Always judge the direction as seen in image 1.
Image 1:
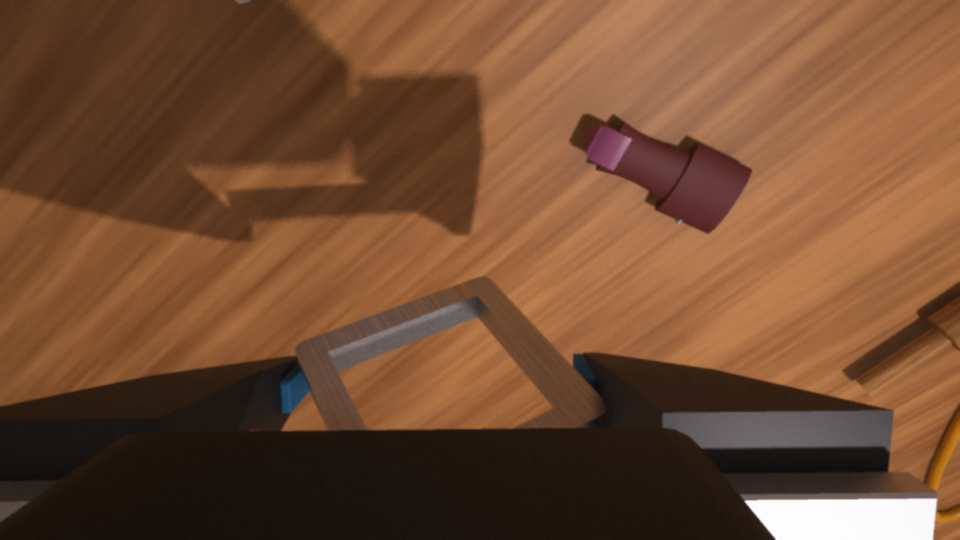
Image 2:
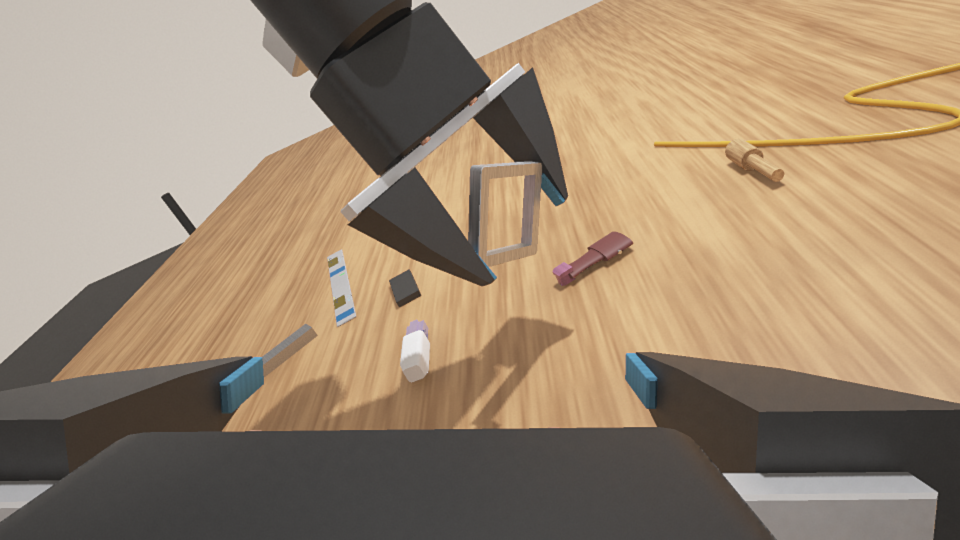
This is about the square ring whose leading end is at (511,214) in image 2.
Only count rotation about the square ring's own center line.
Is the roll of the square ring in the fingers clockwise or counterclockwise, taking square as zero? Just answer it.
Counterclockwise
